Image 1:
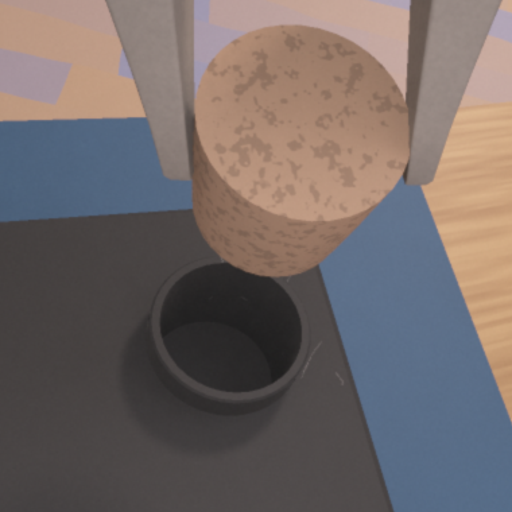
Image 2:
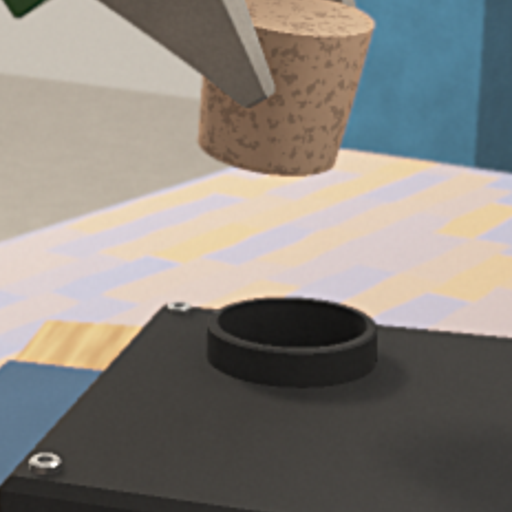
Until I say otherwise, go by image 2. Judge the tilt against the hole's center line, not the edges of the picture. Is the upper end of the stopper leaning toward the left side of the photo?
No
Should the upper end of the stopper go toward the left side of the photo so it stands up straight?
Yes
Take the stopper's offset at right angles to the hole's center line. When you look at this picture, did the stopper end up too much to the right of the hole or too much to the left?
left
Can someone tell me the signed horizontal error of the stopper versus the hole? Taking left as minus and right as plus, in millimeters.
-5 mm
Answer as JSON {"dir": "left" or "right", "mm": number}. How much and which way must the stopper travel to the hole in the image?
{"dir": "right", "mm": 5}
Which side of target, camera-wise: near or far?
Far.
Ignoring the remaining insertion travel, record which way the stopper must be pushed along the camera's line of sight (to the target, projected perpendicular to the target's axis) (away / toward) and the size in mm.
Toward, 2 mm
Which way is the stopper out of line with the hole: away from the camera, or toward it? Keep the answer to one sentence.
It is out of line away from the camera.
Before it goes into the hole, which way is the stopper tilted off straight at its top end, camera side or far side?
Camera side
